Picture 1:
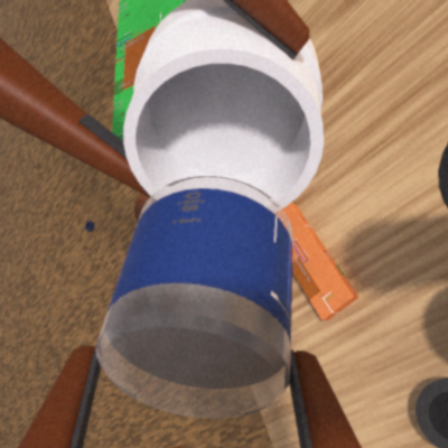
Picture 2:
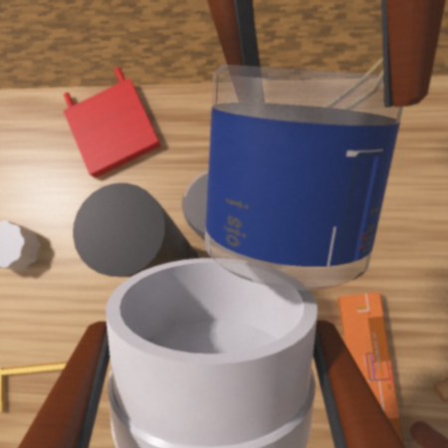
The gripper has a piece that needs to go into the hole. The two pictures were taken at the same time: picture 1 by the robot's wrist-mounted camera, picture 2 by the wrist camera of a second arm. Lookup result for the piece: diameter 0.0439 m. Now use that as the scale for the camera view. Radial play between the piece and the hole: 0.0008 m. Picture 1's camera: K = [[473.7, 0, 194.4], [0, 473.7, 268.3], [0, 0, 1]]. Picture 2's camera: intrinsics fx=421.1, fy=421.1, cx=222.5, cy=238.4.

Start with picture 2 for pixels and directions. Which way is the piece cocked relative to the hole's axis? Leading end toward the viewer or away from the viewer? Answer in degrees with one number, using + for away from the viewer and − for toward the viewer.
1
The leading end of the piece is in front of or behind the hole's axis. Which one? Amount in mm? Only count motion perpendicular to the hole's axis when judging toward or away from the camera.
13.6 mm behind
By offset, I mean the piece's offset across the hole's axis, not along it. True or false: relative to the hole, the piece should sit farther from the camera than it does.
False
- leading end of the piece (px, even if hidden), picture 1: [215, 233]
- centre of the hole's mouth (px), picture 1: [221, 149]
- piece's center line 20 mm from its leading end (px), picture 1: [205, 286]
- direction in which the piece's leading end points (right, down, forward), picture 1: [0.15, -0.74, 0.65]
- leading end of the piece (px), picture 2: [284, 254]
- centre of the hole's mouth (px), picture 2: [212, 299]
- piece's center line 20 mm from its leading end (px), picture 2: [294, 182]
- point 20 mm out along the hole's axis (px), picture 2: [212, 223]
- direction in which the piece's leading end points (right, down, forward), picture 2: [-0.06, 0.92, 0.38]
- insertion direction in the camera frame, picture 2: [-0.01, 0.94, 0.35]
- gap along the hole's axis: 7.3 mm
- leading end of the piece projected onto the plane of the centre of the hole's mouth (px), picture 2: [283, 278]
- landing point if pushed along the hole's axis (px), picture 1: [217, 216]
